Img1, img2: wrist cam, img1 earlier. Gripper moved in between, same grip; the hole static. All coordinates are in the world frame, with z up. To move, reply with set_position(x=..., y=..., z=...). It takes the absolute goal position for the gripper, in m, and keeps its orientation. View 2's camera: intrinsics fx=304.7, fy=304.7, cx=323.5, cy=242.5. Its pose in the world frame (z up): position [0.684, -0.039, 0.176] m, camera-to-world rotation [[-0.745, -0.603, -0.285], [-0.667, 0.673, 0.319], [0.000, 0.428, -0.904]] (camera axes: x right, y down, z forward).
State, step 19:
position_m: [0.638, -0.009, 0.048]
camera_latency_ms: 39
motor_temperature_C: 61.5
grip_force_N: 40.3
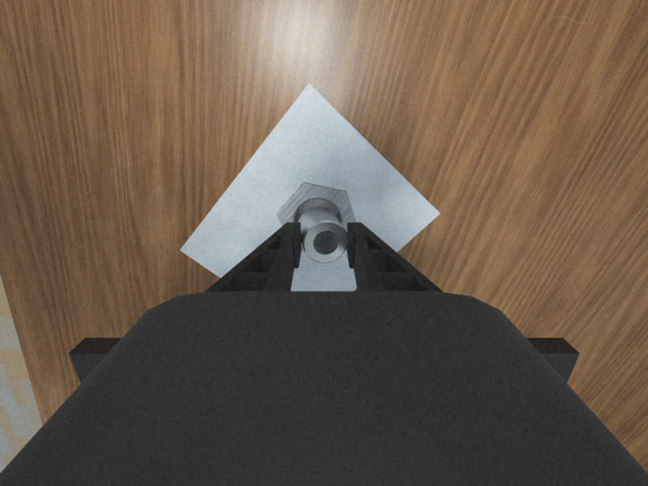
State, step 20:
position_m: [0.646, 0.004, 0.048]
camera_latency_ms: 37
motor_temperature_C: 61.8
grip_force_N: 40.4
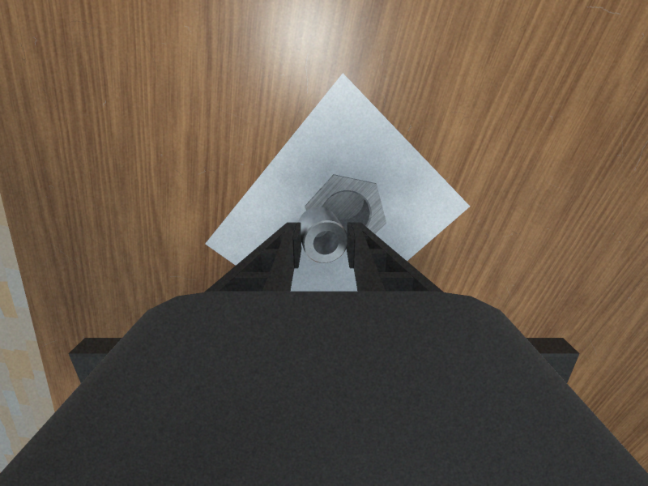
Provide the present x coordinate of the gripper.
0.646

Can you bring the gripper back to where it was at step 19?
set_position(x=0.638, y=-0.009, z=0.048)

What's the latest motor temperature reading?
61.8 C
